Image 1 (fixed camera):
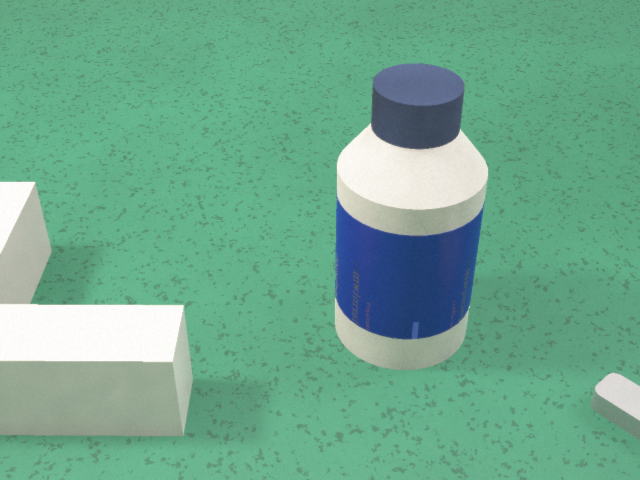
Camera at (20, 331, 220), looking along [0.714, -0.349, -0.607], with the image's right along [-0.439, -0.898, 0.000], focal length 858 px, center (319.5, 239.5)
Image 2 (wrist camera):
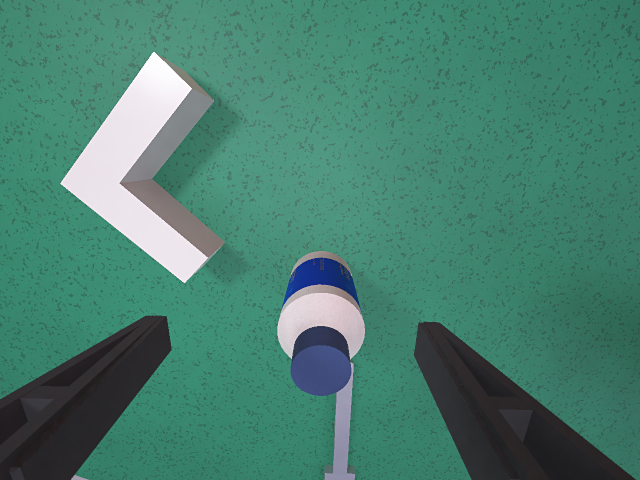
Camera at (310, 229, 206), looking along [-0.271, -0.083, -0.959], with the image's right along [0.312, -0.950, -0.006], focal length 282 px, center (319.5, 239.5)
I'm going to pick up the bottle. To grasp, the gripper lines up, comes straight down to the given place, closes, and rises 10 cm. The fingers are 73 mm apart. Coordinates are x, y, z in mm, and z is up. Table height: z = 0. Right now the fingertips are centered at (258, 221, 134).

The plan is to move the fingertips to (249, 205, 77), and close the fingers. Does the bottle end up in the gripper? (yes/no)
no
